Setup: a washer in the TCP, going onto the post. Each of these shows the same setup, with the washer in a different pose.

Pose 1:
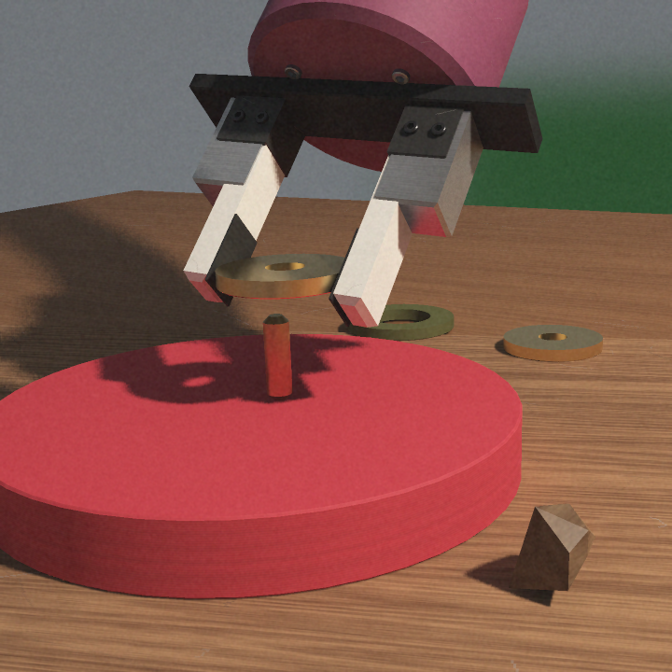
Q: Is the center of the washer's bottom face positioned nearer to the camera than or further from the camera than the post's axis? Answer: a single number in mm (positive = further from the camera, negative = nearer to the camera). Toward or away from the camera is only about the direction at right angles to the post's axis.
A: -1.1
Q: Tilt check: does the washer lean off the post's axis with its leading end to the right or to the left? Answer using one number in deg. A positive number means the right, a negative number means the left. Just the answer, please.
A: 0
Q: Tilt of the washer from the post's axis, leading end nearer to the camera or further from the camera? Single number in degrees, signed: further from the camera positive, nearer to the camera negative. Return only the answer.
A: 0
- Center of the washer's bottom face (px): (286, 283)
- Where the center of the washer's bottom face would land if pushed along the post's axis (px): (287, 315)

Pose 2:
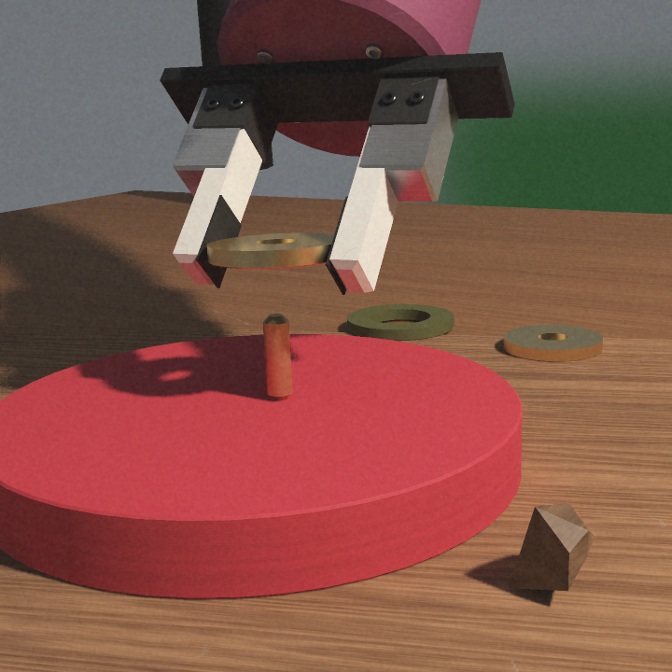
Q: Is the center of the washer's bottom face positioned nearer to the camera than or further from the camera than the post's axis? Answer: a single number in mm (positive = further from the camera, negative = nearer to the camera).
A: 2.0
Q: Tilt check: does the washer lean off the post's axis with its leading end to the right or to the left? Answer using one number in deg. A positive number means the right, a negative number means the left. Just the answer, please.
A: 0
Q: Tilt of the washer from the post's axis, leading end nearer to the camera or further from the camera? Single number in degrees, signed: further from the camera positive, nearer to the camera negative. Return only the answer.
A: -3
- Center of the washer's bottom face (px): (277, 258)
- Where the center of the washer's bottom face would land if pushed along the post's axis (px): (280, 313)

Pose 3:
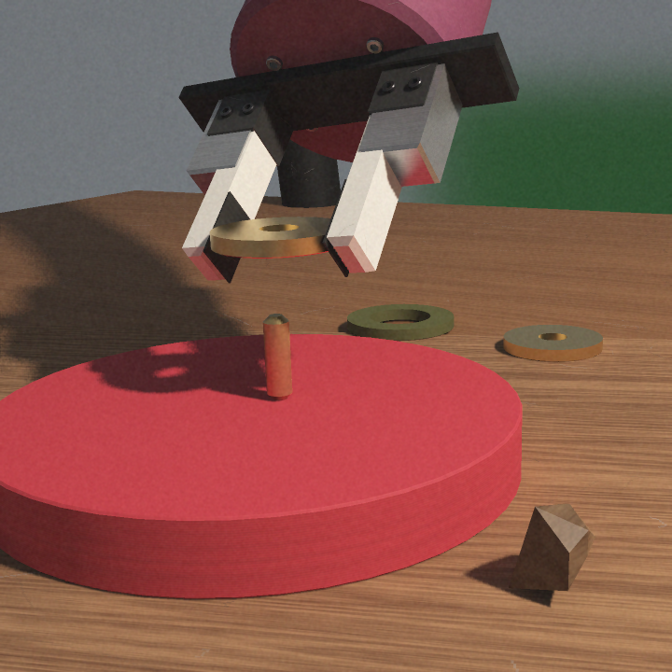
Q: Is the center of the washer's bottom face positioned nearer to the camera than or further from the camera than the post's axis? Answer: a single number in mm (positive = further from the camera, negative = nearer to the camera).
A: 3.8
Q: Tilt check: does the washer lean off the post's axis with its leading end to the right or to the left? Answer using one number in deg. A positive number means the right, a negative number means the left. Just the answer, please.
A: 0
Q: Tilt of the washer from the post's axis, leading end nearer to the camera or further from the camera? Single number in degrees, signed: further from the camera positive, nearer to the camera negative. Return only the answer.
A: 1
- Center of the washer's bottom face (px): (280, 244)
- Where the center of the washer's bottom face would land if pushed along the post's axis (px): (283, 311)

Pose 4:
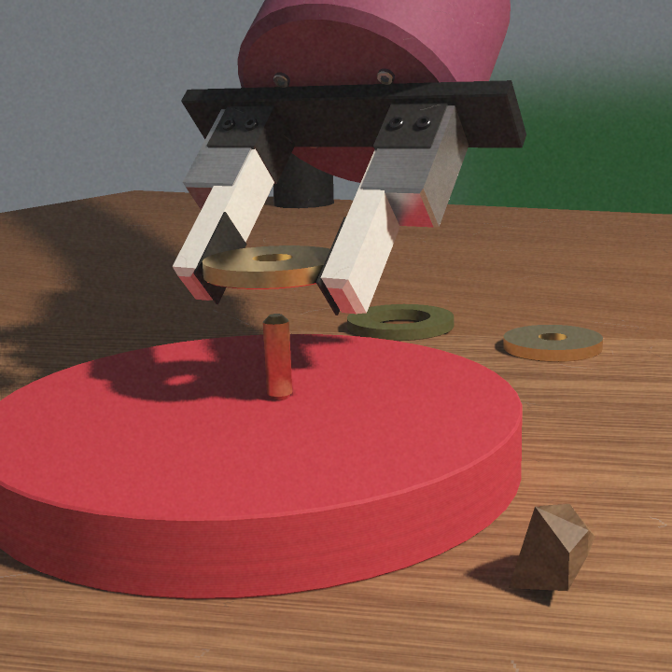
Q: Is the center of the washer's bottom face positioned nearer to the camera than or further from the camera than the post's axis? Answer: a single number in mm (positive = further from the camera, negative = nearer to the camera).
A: 0.0
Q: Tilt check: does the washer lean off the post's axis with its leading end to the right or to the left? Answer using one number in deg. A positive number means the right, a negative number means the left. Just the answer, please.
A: 0
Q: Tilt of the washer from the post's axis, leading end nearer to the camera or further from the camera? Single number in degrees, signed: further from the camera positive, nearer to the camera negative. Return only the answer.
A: 0
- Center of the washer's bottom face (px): (273, 274)
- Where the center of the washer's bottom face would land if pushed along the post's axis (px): (275, 315)

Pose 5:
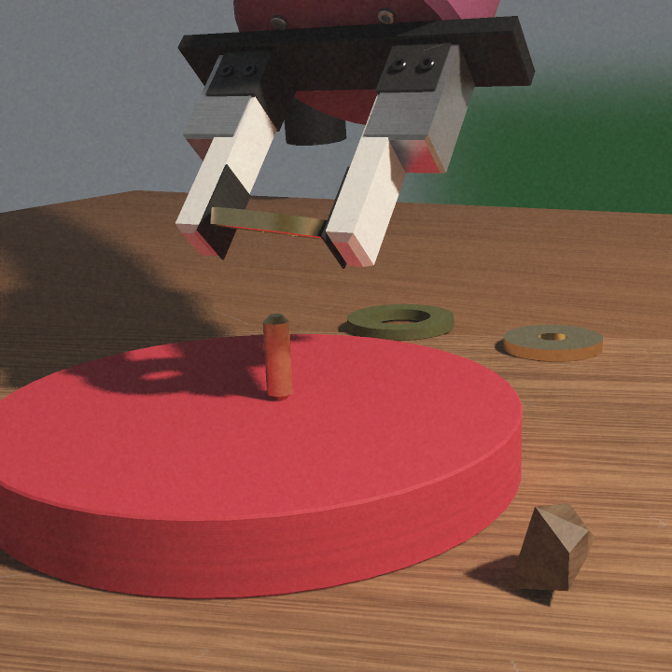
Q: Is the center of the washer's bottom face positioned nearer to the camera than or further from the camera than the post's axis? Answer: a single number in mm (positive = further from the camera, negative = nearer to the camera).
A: -1.5
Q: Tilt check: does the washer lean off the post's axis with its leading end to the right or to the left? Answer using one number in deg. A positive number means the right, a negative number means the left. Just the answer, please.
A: -10
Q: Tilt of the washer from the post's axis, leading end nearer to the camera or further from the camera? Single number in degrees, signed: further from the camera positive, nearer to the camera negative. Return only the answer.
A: -10
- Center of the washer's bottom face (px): (280, 233)
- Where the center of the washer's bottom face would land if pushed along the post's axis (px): (284, 316)

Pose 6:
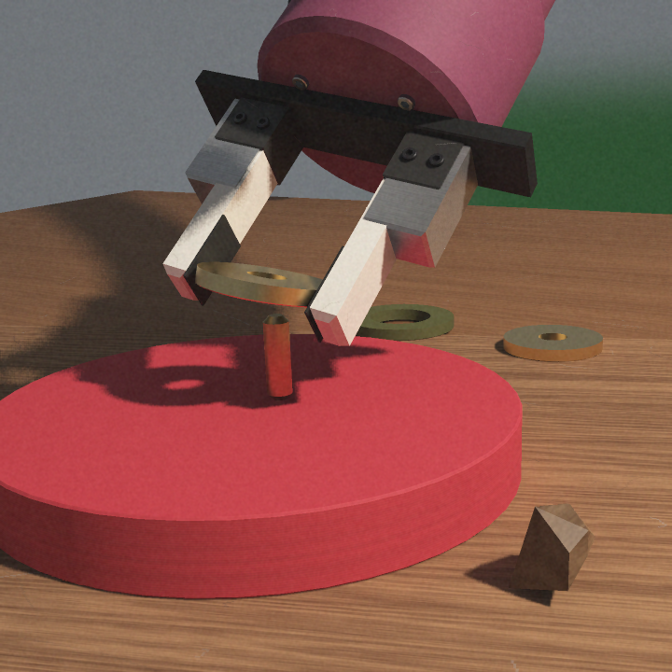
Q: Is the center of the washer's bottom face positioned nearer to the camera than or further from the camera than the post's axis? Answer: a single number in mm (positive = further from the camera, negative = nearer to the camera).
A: -2.1
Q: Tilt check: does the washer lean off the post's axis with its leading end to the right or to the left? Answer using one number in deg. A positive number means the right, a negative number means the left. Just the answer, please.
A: -12
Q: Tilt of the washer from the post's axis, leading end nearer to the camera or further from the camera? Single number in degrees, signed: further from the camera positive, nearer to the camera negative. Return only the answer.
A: -4
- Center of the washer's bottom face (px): (264, 292)
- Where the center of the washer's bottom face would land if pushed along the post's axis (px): (265, 317)

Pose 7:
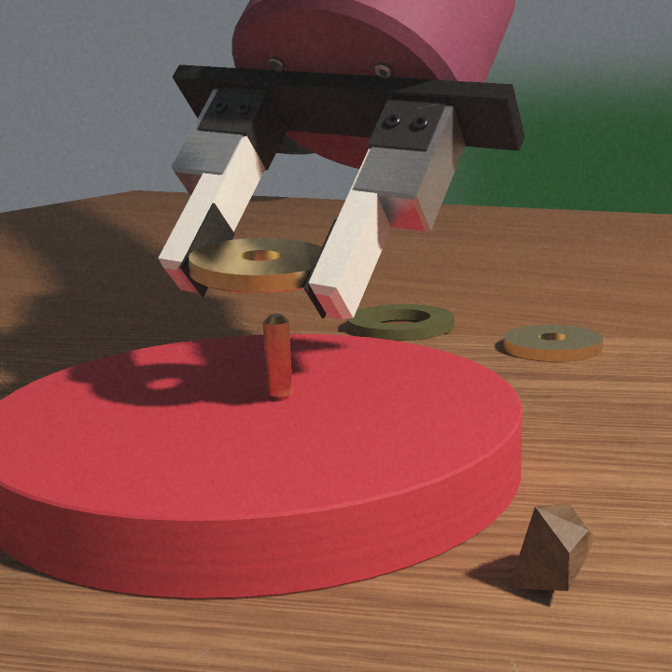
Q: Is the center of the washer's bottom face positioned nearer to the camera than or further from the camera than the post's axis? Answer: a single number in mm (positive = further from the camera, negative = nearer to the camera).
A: -3.3
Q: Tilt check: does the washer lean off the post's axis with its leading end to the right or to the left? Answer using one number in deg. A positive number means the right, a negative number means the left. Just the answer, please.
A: -2
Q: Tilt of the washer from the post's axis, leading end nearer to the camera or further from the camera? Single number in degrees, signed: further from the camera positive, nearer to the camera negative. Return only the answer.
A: 5
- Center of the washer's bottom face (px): (260, 272)
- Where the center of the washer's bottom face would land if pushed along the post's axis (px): (263, 318)

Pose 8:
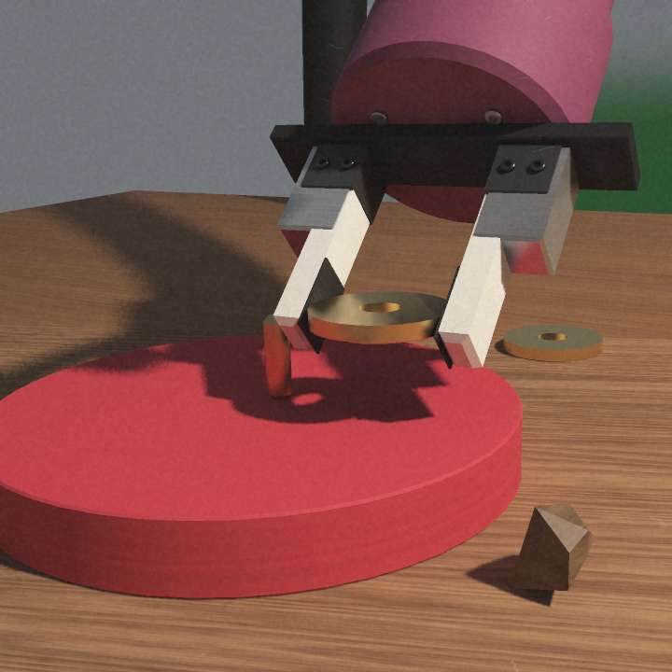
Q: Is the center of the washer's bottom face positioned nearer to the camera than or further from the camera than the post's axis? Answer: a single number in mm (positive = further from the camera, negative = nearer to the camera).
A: -15.7
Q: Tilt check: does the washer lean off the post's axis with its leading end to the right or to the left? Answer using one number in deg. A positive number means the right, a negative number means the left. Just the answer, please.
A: 0
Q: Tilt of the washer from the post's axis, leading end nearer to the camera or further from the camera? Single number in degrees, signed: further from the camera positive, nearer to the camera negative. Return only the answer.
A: 0
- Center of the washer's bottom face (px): (380, 324)
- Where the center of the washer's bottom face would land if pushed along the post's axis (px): (380, 325)
